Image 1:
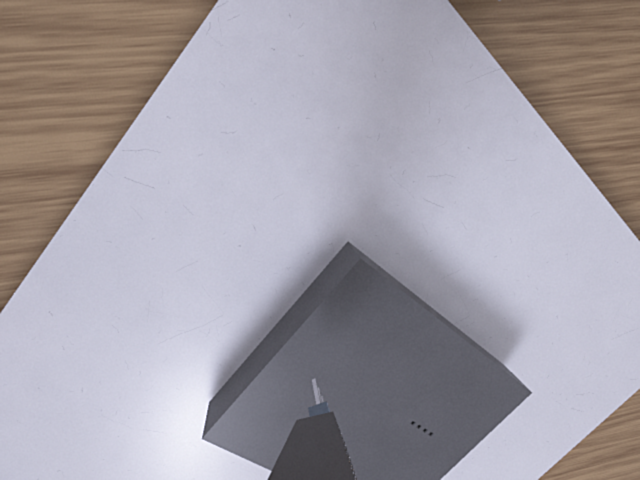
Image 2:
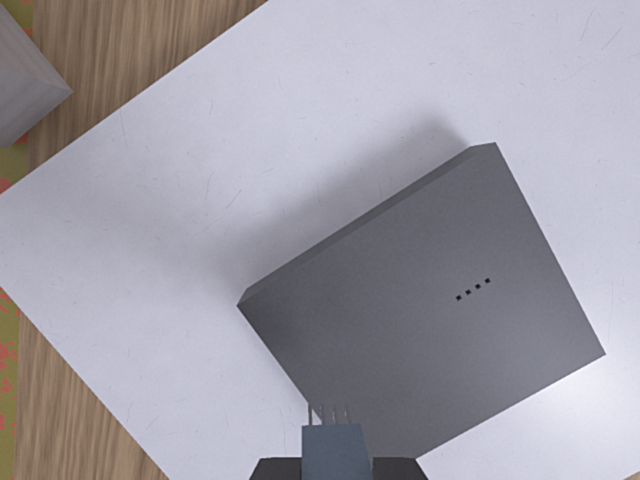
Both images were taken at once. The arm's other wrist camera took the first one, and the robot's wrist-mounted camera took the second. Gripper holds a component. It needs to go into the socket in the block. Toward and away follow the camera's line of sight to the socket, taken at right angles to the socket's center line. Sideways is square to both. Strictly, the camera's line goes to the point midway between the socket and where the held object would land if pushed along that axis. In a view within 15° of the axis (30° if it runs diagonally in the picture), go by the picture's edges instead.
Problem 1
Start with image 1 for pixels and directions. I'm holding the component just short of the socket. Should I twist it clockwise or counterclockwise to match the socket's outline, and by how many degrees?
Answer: Counterclockwise, 32.8 degrees.

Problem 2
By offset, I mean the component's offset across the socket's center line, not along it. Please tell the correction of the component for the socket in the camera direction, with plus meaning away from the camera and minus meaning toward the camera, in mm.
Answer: +35 mm

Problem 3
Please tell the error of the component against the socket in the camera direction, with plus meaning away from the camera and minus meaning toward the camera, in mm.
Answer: -35 mm

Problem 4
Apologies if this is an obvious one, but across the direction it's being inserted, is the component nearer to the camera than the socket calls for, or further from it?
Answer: nearer

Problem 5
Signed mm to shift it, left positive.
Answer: -20 mm

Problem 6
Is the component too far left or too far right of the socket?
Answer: left

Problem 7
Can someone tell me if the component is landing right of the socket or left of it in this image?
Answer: It's landing left of it.
